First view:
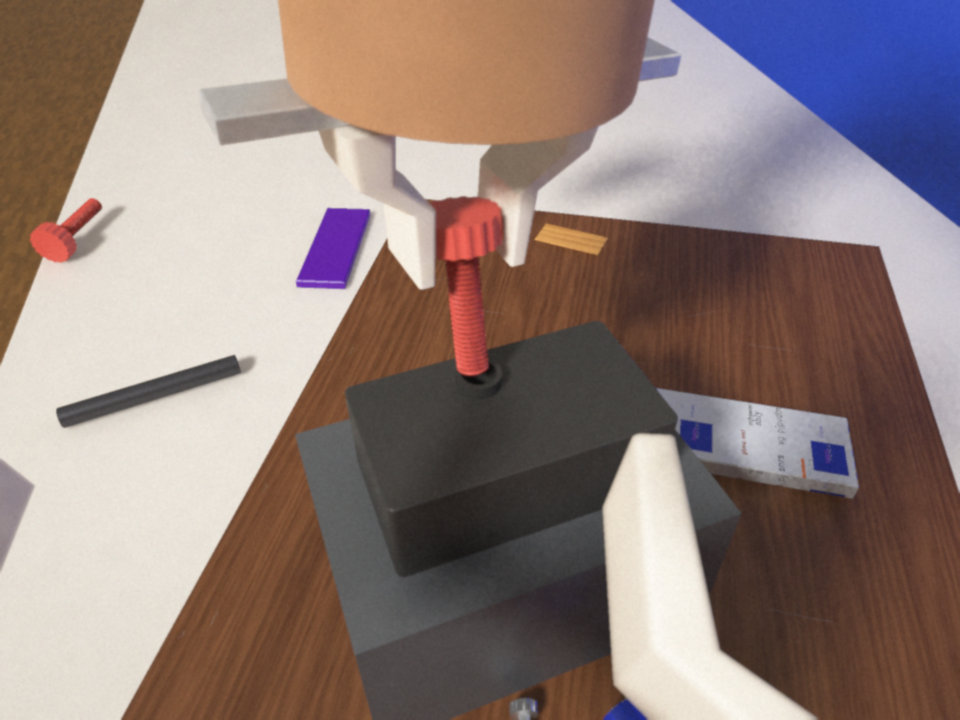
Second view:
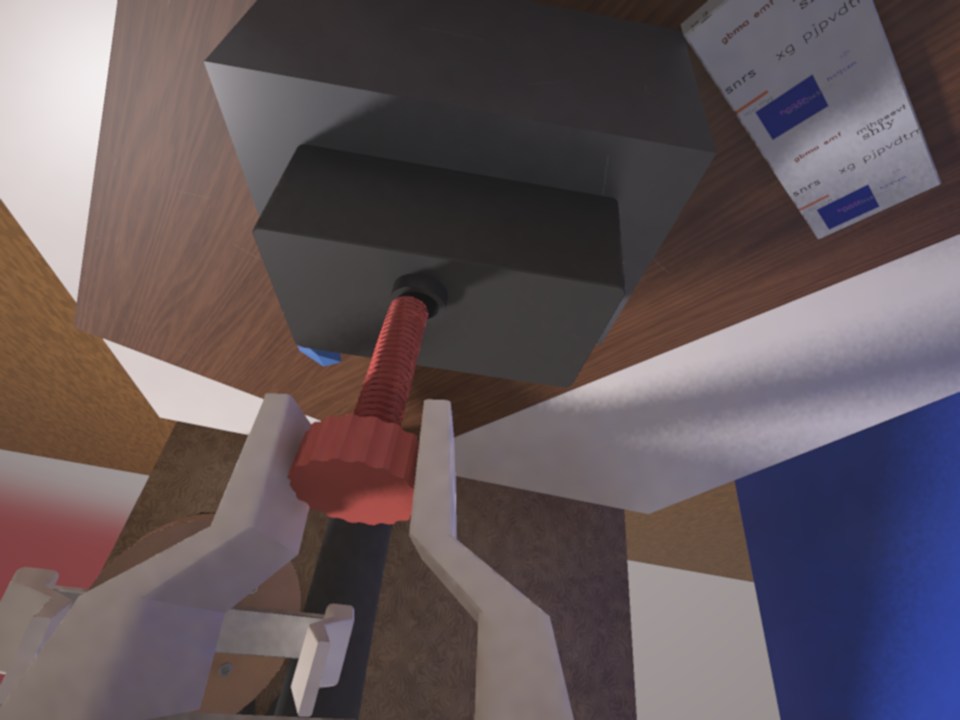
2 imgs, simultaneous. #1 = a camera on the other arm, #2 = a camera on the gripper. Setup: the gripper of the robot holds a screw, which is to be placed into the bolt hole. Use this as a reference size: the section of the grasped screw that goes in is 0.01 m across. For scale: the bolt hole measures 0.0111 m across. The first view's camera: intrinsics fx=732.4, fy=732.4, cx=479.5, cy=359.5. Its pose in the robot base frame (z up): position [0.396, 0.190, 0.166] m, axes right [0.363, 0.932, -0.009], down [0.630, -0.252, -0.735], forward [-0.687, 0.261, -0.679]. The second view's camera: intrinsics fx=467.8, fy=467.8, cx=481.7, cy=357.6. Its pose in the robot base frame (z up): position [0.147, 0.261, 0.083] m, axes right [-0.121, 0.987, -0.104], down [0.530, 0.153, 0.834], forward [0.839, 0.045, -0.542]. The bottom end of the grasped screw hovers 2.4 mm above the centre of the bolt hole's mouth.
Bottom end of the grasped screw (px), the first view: [472, 366]
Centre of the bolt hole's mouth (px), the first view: [478, 372]
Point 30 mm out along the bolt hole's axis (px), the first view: [477, 295]
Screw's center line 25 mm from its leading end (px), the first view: [465, 294]
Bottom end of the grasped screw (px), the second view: [409, 310]
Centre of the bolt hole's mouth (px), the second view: [417, 305]
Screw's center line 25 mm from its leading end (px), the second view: [387, 386]
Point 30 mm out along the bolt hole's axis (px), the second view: [393, 410]
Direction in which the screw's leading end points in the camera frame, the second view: [0.08, -0.72, 0.69]
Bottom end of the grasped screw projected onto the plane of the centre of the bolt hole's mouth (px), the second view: [410, 303]
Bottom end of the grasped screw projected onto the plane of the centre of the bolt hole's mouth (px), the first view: [472, 372]
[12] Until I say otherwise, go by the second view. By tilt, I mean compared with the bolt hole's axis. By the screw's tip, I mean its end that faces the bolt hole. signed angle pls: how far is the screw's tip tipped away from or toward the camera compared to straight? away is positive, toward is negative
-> +11°
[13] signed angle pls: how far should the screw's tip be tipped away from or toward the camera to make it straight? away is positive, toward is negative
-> -11°
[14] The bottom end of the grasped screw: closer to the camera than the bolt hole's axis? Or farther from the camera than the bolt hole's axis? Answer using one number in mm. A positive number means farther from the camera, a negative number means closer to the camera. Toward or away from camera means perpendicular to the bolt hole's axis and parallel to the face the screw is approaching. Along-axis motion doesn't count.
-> 0
